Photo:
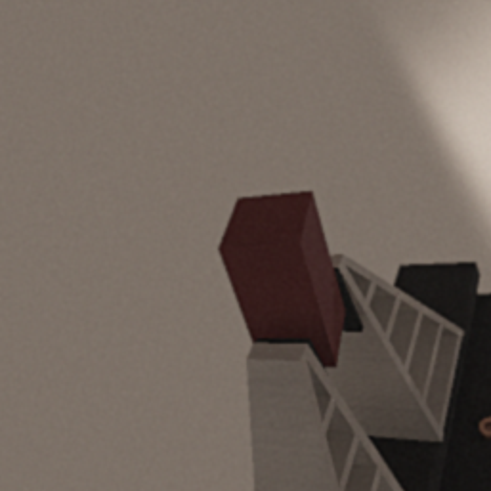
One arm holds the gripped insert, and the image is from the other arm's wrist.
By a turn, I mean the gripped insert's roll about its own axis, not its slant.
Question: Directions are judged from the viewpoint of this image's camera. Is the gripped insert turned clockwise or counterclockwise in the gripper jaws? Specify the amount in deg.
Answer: counterclockwise, 10°
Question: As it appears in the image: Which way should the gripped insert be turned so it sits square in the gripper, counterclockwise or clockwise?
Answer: clockwise
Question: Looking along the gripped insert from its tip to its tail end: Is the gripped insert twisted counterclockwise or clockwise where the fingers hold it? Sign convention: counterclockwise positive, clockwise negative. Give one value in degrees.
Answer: 10
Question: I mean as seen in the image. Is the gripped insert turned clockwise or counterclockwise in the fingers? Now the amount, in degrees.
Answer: counterclockwise, 10°
